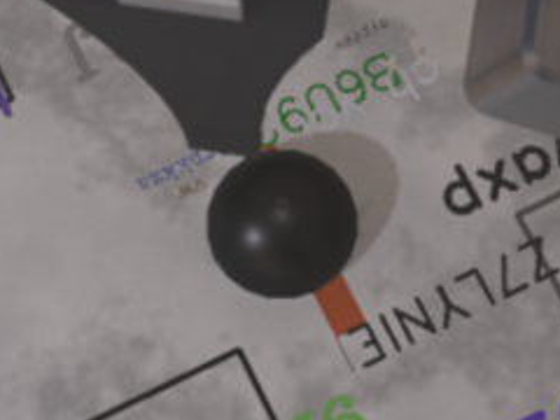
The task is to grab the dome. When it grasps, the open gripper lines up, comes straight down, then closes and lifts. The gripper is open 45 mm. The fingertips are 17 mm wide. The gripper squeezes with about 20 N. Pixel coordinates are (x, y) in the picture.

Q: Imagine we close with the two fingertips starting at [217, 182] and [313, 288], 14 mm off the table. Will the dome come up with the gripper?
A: No.
